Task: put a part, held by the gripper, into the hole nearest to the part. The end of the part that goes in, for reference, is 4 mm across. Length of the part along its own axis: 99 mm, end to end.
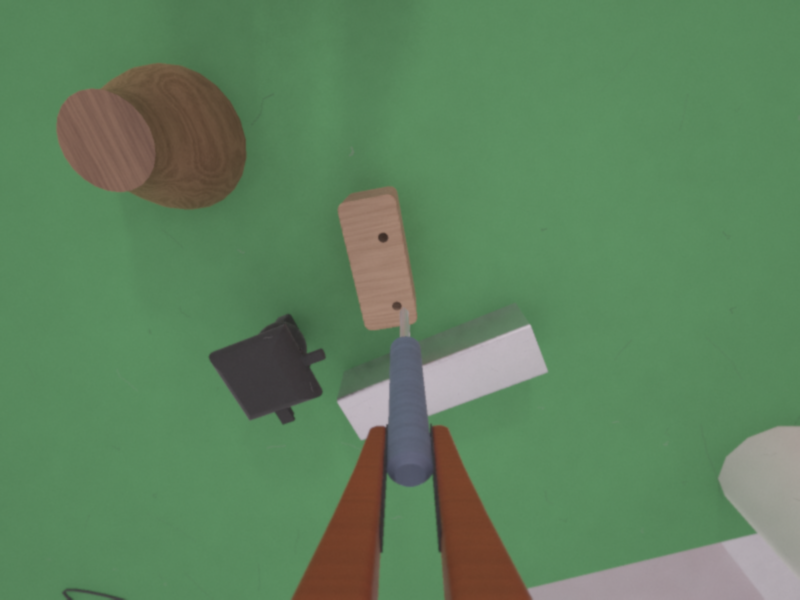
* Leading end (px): [403, 307]
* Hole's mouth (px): [396, 306]
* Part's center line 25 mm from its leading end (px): [404, 332]
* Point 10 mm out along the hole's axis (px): [396, 314]
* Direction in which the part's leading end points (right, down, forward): [-0.01, -0.39, 0.92]
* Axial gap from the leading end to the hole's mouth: 2 mm
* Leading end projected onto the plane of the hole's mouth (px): [403, 306]
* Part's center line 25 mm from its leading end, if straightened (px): [403, 331]
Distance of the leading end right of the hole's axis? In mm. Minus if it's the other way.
3
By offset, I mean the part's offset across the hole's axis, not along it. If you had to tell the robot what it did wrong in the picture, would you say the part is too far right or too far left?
I'd say it's too far right.
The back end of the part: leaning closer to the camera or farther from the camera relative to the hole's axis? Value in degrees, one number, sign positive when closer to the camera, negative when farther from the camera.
-1
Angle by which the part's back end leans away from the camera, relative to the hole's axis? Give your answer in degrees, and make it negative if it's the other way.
1
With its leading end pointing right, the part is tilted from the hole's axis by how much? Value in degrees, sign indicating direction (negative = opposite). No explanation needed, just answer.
-1
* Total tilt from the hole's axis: 1°
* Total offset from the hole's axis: 3 mm
